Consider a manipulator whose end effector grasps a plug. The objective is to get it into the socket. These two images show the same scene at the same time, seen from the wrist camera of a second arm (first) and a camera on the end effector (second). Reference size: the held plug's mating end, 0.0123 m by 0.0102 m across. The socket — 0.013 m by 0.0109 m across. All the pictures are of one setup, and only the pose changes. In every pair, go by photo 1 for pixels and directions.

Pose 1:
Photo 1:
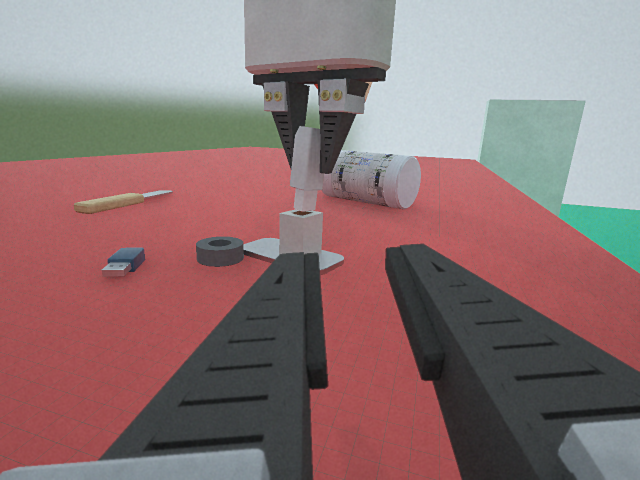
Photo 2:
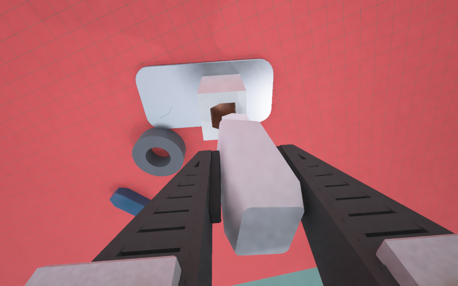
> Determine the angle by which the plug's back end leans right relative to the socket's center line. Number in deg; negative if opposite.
+5
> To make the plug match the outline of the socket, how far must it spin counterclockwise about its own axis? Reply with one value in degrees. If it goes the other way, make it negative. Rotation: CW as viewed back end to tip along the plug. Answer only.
+10
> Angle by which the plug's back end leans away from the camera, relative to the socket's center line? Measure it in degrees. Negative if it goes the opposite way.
0
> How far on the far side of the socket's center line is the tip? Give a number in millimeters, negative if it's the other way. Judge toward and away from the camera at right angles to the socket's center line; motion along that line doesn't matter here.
-4.6
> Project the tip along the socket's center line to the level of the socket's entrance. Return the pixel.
[303, 214]
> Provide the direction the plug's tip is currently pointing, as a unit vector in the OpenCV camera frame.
[-0.13, 0.95, 0.28]

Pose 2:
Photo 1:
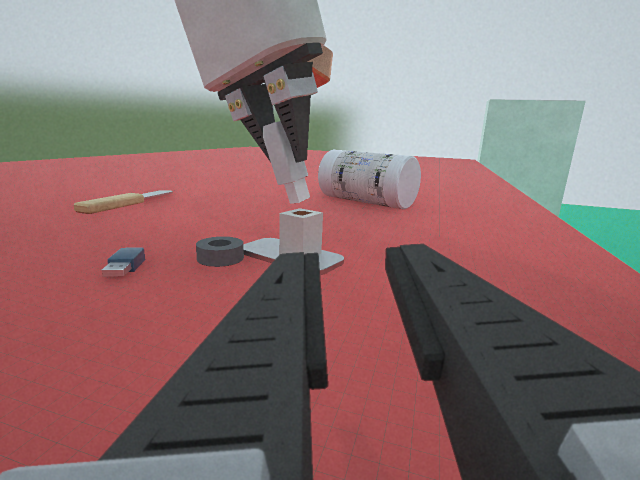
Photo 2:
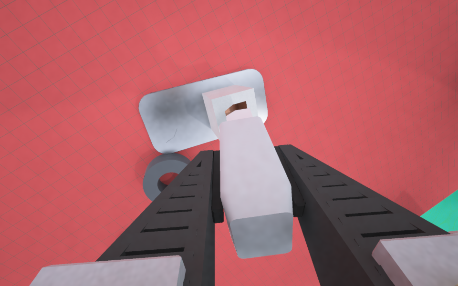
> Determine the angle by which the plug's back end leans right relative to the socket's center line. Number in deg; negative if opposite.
-18
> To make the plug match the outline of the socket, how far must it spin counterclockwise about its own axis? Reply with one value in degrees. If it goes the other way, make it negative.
+2
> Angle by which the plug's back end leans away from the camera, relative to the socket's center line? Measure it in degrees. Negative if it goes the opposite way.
+1
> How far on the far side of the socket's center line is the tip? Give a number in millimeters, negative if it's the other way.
+1.1
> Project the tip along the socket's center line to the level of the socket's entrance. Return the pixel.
[299, 212]
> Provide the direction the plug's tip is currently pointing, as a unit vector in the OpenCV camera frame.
[0.27, 0.92, 0.27]

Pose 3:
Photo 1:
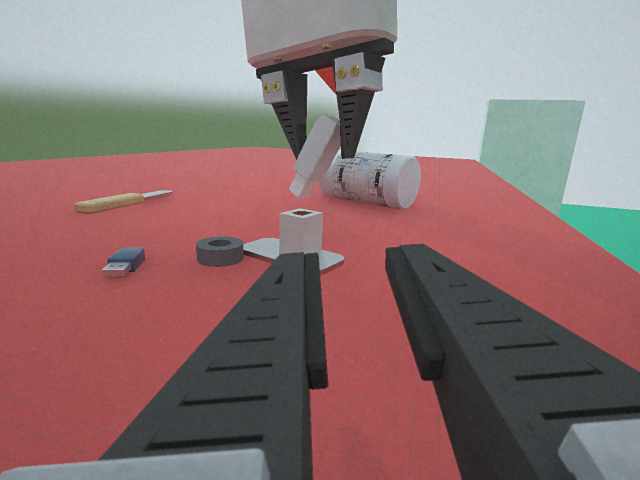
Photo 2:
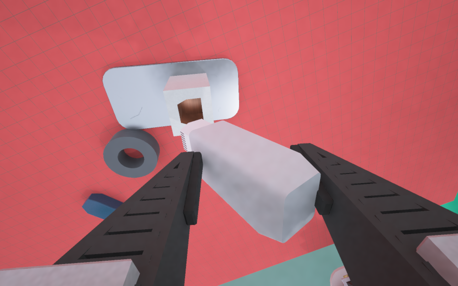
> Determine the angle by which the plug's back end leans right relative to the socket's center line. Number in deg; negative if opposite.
+24
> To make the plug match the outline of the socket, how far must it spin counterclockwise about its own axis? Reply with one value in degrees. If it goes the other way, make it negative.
0
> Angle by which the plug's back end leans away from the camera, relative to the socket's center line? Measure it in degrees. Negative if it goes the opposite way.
-14
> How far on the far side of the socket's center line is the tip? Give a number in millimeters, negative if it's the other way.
-3.9
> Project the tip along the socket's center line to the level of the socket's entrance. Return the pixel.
[297, 214]
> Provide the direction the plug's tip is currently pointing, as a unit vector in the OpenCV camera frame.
[-0.45, 0.78, 0.44]

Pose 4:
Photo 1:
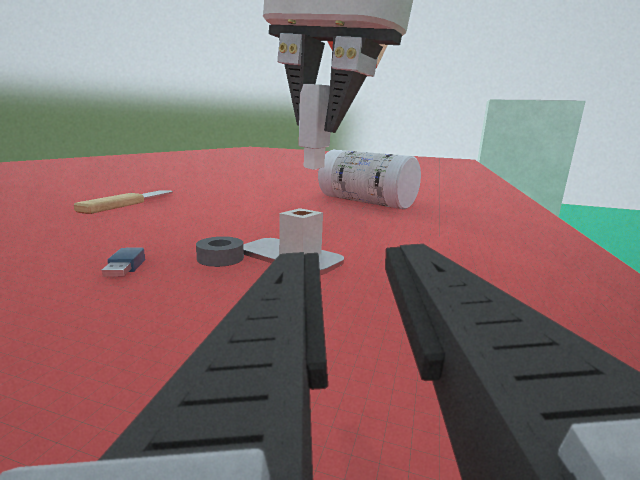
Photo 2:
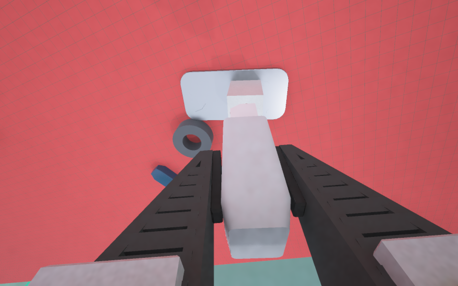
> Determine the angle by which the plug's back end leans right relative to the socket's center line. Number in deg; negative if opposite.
+1
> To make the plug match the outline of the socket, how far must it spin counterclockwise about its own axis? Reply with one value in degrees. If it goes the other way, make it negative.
0
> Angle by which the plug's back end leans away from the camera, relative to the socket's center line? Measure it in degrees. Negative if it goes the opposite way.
-7
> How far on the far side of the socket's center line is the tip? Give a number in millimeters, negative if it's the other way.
+10.7
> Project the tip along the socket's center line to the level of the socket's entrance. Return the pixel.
[311, 209]
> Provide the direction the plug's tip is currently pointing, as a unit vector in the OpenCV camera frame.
[-0.05, 0.91, 0.41]
